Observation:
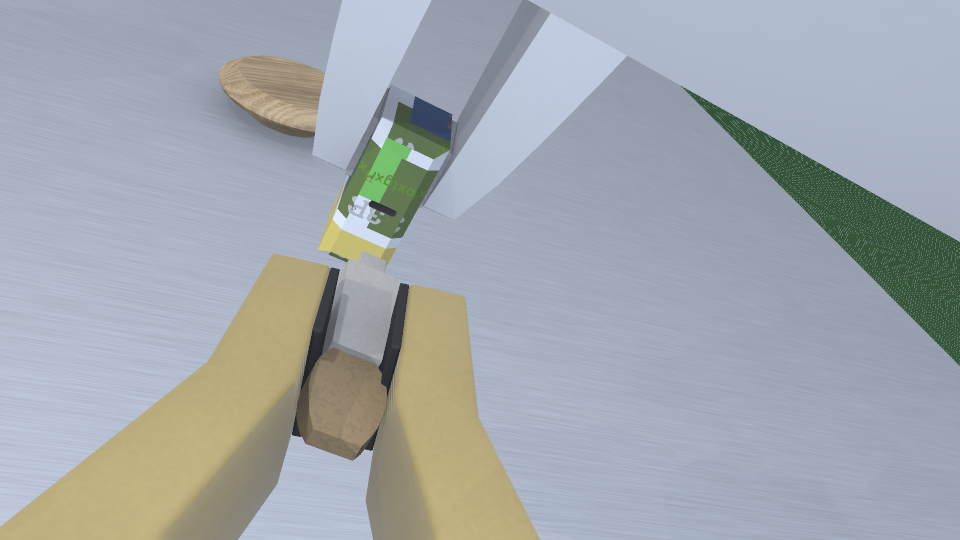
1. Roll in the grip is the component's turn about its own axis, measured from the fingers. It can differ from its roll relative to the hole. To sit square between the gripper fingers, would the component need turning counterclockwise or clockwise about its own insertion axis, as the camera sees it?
Counterclockwise
